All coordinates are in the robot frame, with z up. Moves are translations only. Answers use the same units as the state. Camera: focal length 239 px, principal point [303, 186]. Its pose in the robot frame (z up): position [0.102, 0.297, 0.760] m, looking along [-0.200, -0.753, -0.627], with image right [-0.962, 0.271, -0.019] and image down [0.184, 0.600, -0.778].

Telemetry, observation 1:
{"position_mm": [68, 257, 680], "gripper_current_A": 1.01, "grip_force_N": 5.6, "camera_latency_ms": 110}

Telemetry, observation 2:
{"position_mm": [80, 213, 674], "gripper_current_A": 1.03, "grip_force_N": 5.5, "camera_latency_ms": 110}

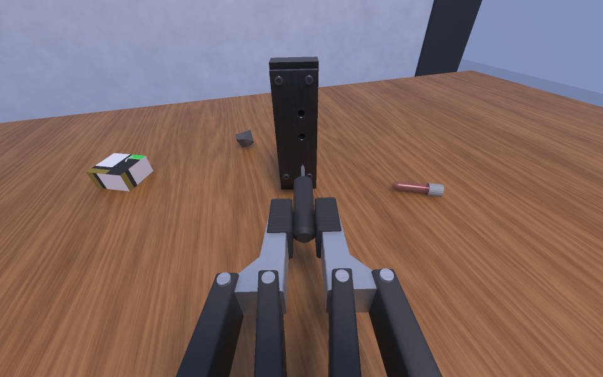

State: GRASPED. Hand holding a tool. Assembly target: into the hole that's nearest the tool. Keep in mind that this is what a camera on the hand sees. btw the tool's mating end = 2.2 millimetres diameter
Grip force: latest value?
5.5 N
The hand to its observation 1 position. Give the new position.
[68, 257, 680]
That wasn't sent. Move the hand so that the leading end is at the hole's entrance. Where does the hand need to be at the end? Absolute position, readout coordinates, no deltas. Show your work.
Now at [80, 213, 674]
Move by [-7, -27, 6]
x: 80 - 7 = 73
y: 213 - 27 = 186
z: 674 + 6 = 680
Answer: [73, 186, 680]
